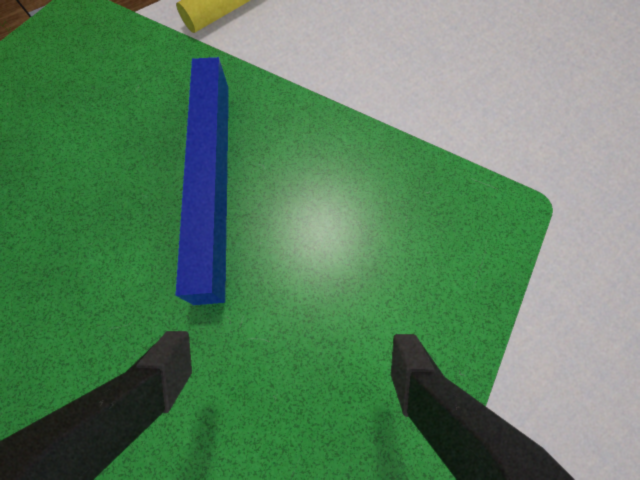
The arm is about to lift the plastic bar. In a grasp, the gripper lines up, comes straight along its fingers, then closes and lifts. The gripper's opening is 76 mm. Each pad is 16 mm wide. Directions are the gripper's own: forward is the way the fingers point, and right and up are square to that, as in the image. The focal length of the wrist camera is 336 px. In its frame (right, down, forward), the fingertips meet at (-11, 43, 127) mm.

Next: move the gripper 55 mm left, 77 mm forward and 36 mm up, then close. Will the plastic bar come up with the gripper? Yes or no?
Yes
